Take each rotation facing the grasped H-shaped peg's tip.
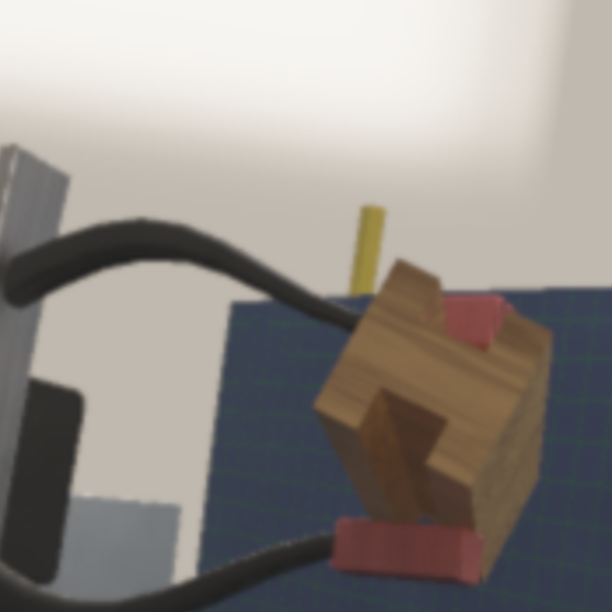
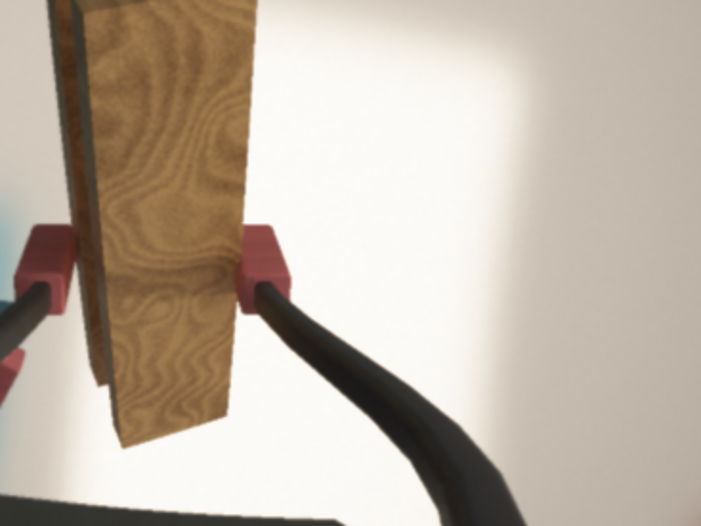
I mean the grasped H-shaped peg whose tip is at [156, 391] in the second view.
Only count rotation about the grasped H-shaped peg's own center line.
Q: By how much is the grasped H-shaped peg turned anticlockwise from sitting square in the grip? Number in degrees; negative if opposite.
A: -20

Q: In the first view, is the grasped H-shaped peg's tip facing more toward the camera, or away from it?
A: toward
